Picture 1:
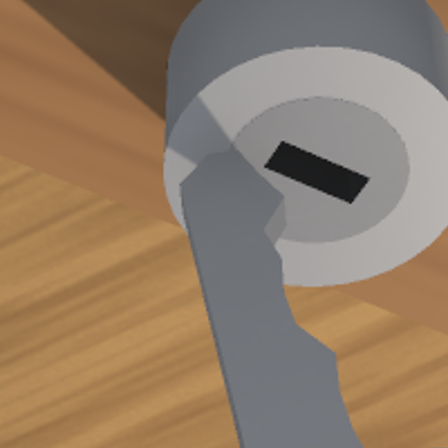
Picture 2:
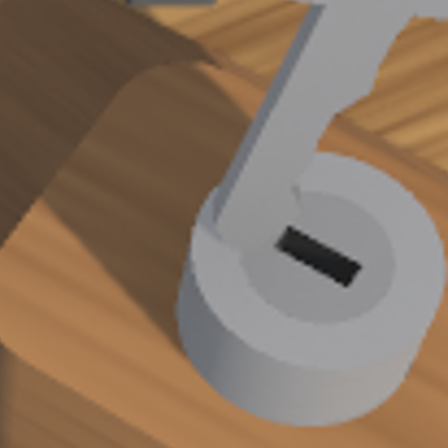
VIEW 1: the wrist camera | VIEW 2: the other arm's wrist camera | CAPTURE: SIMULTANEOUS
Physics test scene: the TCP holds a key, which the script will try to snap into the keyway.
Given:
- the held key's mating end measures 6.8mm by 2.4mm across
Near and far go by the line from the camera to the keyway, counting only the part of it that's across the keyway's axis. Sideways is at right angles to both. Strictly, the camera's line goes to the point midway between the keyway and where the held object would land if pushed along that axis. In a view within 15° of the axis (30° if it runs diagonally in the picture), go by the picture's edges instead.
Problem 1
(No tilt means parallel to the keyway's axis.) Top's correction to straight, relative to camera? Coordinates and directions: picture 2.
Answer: 7° toward the camera.
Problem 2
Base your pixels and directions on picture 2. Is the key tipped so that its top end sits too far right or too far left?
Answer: right
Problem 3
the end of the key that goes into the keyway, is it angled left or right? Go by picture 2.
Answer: left
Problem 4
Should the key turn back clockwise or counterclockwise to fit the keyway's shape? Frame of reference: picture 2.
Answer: clockwise
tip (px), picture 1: [224, 166]
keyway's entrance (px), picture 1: [317, 172]
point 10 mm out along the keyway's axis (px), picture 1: [323, 269]
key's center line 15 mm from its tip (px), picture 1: [262, 300]
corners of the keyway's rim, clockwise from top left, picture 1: [282, 140], [370, 177], [351, 203], [263, 166]
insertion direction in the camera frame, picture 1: [-0.04, -0.59, 0.81]
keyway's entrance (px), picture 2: [317, 256]
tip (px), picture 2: [241, 238]
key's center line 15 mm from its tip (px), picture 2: [298, 133]
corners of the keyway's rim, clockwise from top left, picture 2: [288, 225], [362, 265], [348, 288], [273, 247]
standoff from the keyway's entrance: 0.4 mm
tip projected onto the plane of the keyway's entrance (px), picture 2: [241, 241]
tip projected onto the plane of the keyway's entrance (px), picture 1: [224, 162]
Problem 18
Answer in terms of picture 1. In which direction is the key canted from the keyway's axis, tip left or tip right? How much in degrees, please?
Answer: 9 degrees left
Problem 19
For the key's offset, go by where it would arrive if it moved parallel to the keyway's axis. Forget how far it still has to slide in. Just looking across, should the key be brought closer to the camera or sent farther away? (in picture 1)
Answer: farther away
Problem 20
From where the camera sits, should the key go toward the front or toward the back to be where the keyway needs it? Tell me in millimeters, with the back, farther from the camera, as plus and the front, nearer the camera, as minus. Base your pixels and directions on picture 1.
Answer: +1.1 mm
